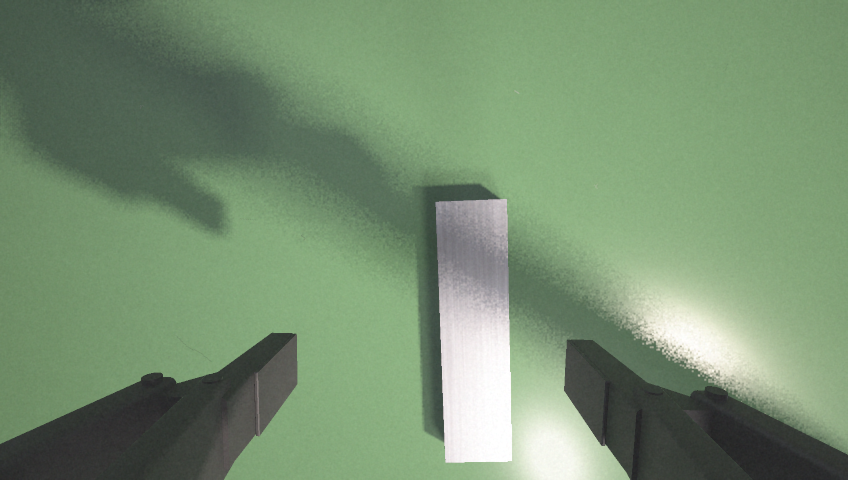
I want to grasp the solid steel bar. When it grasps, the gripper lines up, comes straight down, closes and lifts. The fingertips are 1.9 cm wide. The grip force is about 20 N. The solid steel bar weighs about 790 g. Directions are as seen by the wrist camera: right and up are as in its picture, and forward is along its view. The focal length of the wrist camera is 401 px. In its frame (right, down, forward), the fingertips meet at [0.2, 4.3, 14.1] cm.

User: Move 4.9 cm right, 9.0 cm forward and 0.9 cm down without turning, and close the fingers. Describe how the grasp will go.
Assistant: It's held firmly, and lifts cleanly.

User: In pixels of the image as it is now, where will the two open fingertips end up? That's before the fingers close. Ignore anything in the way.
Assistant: [431, 328] and [595, 332]

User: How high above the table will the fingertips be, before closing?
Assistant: 0.5 cm

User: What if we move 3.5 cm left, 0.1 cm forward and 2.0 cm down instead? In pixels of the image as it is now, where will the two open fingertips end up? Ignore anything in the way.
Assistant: [200, 415] and [465, 422]

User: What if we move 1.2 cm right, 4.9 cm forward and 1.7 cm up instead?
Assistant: [355, 293] and [553, 297]

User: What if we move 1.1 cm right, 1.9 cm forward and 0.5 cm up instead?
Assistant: [340, 332] and [576, 338]

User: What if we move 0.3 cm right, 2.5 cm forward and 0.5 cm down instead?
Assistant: [324, 352] and [551, 358]
